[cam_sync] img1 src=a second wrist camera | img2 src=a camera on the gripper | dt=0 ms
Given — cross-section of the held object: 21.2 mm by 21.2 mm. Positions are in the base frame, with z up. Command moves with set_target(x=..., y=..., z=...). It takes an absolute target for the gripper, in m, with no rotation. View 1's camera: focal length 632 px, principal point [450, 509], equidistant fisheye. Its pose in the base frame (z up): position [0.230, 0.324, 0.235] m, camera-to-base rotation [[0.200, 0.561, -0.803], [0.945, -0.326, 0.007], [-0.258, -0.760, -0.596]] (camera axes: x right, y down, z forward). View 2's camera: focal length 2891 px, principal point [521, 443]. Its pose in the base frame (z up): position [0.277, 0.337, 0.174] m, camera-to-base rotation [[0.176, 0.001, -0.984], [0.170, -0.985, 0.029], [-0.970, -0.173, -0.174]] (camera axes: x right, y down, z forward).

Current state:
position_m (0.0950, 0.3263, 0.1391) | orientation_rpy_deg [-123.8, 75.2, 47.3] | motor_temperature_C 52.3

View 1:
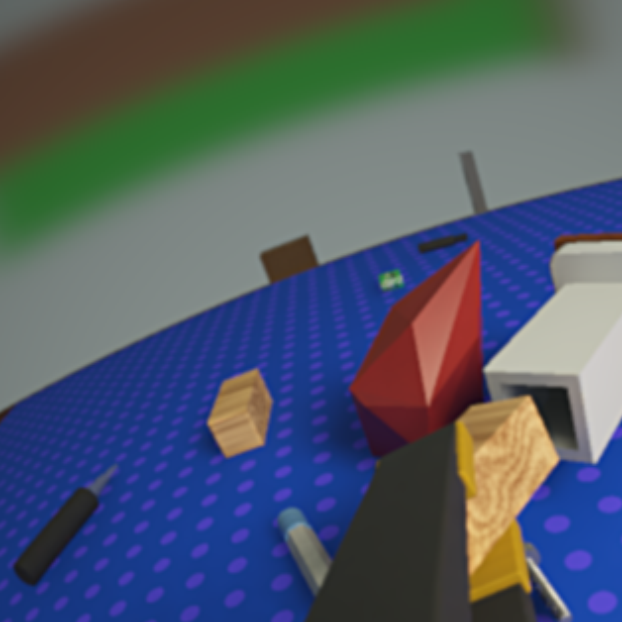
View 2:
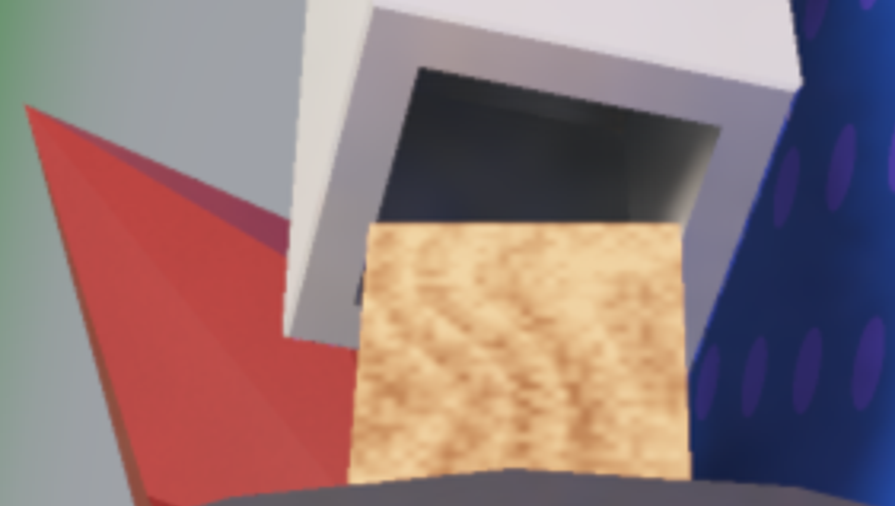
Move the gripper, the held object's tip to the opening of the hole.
set_target(x=0.0927, y=0.3345, z=0.1396)
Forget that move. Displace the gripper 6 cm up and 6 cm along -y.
set_target(x=0.0950, y=0.2663, z=0.1991)
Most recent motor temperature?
52.3 C
